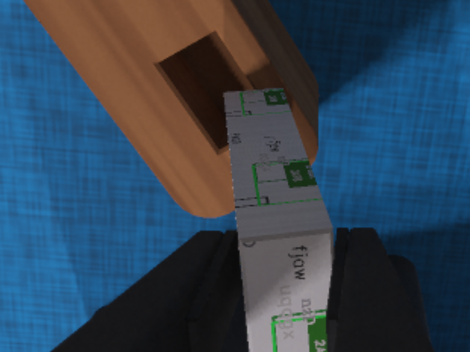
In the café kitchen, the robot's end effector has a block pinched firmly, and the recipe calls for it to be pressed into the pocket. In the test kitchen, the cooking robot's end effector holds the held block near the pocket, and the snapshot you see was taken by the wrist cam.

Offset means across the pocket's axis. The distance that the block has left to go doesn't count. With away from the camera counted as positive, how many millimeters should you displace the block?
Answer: -7.8 mm
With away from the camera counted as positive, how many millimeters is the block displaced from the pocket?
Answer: 7.8 mm
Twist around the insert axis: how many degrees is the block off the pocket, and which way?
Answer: 28°, clockwise
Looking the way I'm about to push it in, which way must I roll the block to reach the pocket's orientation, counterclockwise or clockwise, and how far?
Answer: Counterclockwise, 28°.
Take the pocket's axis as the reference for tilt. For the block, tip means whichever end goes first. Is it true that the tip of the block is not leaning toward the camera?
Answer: Yes
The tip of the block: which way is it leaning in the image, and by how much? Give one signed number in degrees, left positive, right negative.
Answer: 6°
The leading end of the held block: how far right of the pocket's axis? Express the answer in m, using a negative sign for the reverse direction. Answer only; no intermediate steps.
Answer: 0.0126
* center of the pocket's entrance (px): (217, 93)
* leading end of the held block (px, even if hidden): (257, 136)
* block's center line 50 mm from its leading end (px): (273, 215)
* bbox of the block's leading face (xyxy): [226, 89, 286, 182]
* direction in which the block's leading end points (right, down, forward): [-0.21, -0.34, 0.92]
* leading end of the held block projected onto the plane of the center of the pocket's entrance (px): (257, 132)
